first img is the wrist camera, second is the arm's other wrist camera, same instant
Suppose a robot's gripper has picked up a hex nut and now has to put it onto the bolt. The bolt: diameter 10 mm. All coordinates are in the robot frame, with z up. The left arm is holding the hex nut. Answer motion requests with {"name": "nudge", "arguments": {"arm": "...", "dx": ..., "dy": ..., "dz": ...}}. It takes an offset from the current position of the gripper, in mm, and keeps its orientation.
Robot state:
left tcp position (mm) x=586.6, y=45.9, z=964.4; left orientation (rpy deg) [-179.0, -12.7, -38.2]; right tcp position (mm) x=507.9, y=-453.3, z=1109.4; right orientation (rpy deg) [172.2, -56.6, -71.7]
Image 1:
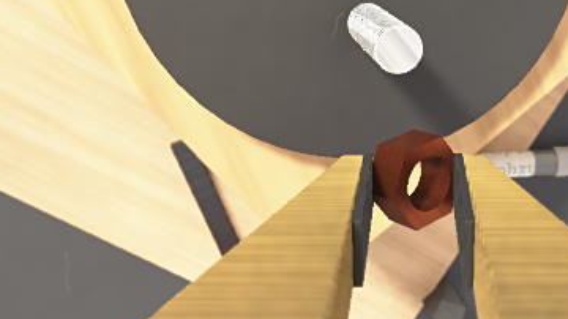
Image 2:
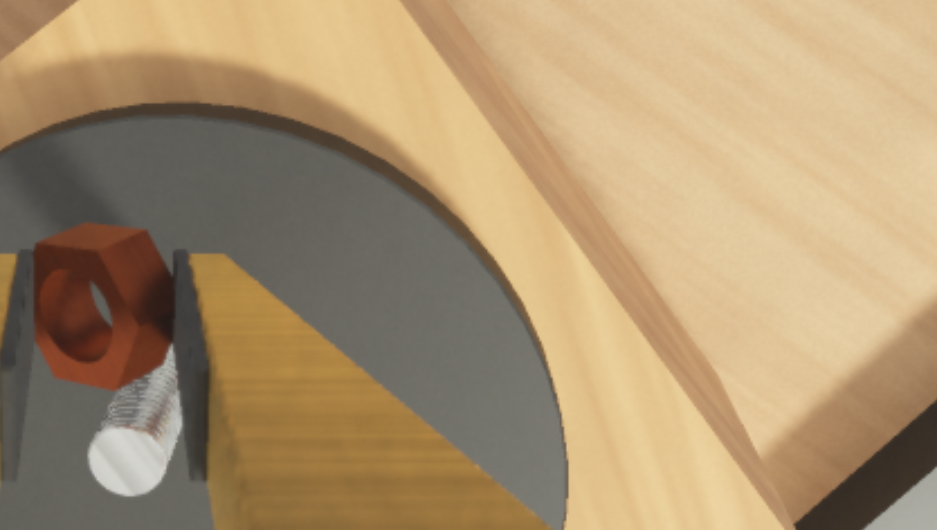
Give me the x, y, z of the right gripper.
x=507.9, y=-453.3, z=1109.4

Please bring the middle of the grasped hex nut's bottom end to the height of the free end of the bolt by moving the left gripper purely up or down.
{"name": "nudge", "arguments": {"arm": "left", "dx": 0.0, "dy": 0.0, "dz": -4.4}}

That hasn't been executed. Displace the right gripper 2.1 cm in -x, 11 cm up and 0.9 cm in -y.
{"name": "nudge", "arguments": {"arm": "right", "dx": -21.0, "dy": -9.0, "dz": 110.0}}
